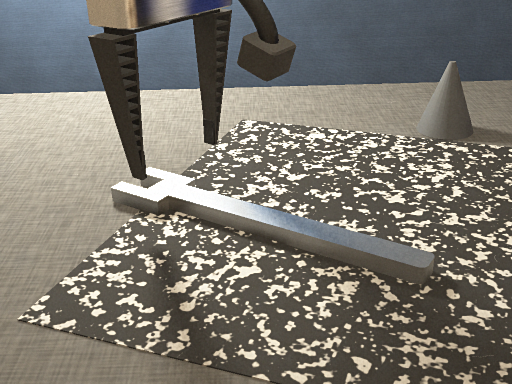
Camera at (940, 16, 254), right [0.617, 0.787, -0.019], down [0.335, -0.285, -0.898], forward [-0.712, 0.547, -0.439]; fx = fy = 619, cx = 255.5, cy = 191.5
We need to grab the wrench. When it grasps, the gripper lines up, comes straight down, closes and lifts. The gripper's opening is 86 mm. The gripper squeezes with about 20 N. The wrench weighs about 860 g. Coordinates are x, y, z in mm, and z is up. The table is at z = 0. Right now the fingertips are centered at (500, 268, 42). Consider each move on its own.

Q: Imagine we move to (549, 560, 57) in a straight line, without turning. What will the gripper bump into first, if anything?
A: The cone

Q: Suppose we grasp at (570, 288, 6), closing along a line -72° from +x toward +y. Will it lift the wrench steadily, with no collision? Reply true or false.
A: true

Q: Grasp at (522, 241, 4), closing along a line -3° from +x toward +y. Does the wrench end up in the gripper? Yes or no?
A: No

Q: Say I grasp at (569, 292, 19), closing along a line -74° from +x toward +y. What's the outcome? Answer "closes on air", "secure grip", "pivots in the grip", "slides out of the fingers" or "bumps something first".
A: closes on air

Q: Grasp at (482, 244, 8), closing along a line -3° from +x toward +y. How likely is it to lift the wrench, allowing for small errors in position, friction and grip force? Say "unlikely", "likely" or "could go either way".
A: could go either way

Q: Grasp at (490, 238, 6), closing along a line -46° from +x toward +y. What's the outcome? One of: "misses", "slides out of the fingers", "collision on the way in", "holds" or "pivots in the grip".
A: collision on the way in
